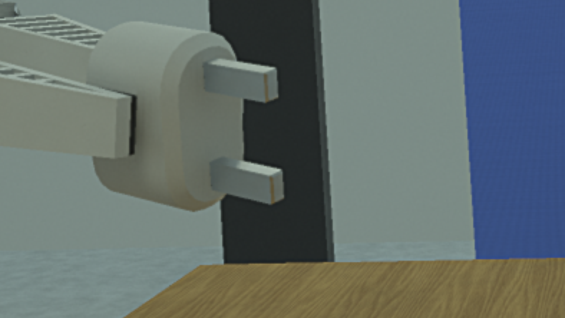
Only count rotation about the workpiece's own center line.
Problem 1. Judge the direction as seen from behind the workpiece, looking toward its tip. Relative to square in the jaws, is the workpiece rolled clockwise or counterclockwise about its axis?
Clockwise
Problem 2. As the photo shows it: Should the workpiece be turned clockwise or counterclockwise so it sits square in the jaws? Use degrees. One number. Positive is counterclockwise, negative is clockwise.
-9
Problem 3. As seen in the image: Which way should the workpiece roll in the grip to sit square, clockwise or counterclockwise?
Clockwise
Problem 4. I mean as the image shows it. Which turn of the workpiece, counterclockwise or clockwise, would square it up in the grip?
Clockwise
